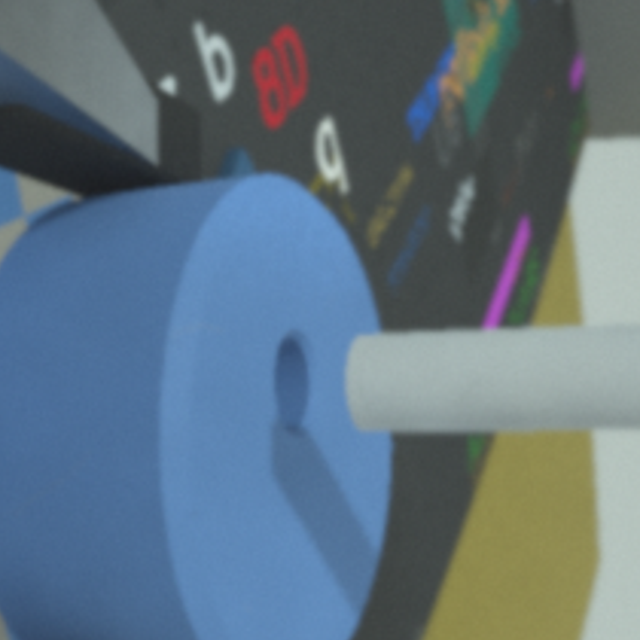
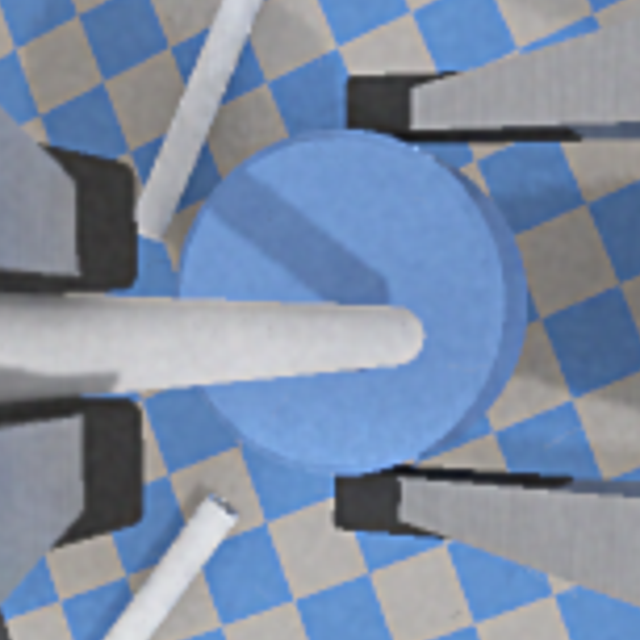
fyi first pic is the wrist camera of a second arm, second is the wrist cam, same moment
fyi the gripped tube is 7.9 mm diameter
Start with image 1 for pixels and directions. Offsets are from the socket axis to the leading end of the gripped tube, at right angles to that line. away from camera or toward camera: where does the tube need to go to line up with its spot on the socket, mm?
away from camera, 9.5 mm
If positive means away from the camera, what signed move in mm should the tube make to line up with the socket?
+9.5 mm
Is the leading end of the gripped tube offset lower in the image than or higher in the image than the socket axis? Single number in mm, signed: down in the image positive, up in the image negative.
+0.2
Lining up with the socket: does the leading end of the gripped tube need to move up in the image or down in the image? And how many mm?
Up, 0.2 mm
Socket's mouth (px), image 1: (297, 383)
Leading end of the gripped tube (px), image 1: (363, 383)
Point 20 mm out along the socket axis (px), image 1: (507, 377)
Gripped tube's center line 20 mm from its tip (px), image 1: (606, 377)
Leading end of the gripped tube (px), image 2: (395, 335)
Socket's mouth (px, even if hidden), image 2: (348, 337)
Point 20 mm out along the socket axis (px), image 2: (307, 339)
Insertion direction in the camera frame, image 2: [0.47, 0.02, 0.88]
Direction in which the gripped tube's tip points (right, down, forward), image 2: [0.47, 0.02, 0.88]
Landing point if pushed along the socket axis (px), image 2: (413, 335)
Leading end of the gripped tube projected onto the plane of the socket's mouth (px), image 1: (252, 386)
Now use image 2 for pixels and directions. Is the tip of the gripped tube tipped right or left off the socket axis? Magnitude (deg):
0°
